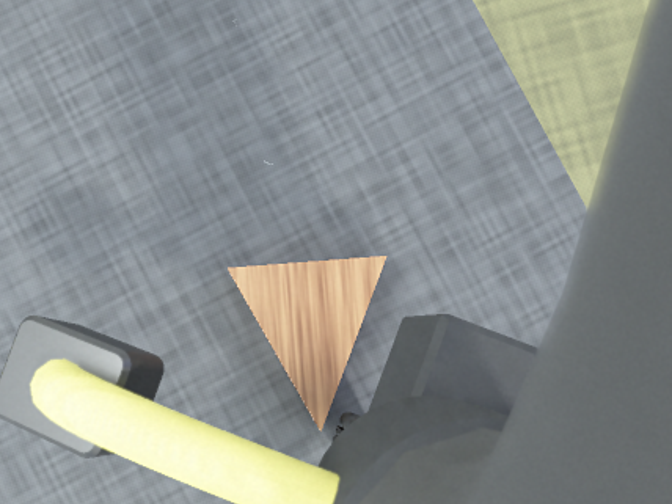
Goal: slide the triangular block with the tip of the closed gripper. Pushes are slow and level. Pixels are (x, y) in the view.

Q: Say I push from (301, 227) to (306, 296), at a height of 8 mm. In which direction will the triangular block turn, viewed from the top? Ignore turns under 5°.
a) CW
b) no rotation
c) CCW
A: b
